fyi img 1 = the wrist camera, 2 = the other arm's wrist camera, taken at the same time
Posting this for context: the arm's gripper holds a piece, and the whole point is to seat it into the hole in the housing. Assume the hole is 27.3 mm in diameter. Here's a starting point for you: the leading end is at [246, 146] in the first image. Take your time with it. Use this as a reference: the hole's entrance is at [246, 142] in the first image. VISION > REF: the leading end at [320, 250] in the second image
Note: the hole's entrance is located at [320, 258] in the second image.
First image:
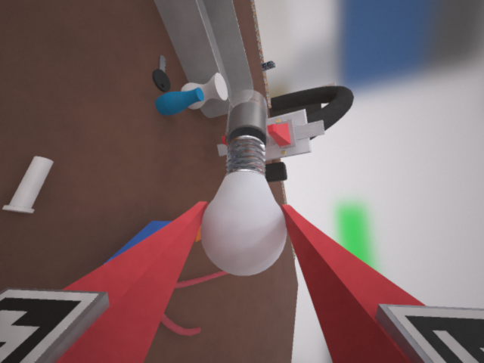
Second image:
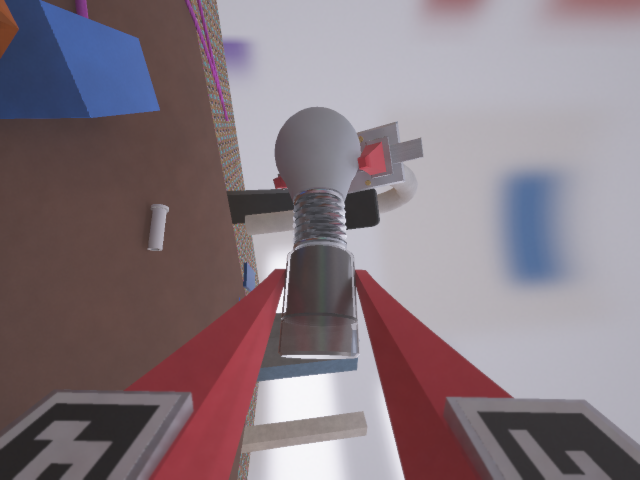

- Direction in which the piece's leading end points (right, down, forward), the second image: [0.02, 0.93, -0.37]
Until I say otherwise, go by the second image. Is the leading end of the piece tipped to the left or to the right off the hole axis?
Right
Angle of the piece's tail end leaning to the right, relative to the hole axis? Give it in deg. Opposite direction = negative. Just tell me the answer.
-2
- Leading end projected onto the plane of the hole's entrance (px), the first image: [246, 142]
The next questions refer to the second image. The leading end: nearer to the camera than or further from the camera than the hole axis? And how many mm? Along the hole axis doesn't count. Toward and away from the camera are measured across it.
Further, 0.1 mm
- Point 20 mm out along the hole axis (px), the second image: [321, 221]
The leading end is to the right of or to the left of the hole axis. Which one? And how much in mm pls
Left, 0.3 mm
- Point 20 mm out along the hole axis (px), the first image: [246, 165]
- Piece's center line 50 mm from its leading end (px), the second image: [317, 162]
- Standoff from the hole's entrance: 4.3 mm
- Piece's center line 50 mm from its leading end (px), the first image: [243, 219]
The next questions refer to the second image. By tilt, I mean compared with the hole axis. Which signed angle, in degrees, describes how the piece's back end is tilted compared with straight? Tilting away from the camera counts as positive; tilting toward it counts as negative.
-7°
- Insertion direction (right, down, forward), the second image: [-0.02, 0.88, -0.48]
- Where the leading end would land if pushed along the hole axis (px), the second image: [319, 258]
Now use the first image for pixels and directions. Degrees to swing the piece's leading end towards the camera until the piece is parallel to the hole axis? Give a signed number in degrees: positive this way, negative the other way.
-7
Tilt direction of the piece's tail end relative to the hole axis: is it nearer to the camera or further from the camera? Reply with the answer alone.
Further
